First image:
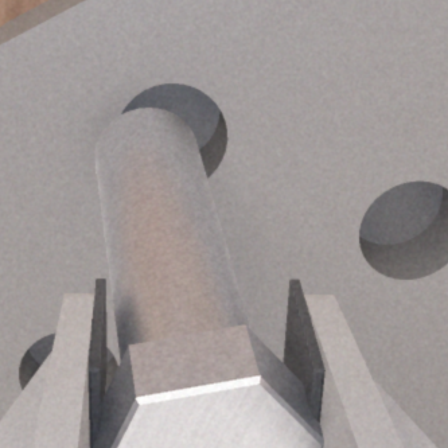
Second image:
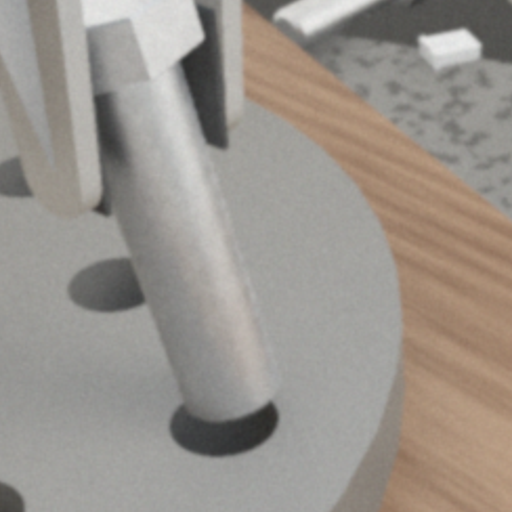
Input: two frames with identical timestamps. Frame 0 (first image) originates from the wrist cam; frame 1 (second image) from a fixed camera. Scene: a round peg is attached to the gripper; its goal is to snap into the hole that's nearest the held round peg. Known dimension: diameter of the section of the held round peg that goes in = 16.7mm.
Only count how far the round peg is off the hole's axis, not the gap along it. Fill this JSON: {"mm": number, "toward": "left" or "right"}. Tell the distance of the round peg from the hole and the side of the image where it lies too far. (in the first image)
{"mm": 4, "toward": "left"}
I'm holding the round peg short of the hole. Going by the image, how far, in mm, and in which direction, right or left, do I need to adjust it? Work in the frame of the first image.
4 mm, right
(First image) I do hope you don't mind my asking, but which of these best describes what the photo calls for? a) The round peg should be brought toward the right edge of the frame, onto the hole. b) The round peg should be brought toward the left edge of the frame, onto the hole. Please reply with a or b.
a
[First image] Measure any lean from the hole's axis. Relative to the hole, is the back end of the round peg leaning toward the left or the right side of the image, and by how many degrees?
Toward the right side, 3 degrees
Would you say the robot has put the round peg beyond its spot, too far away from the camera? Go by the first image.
Yes
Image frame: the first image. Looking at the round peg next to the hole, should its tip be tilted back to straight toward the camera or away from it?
Its tip should be tilted back away from the camera.
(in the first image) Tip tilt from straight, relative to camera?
10° toward the camera.
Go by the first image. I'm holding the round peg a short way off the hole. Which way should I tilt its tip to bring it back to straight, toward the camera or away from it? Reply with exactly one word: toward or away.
away
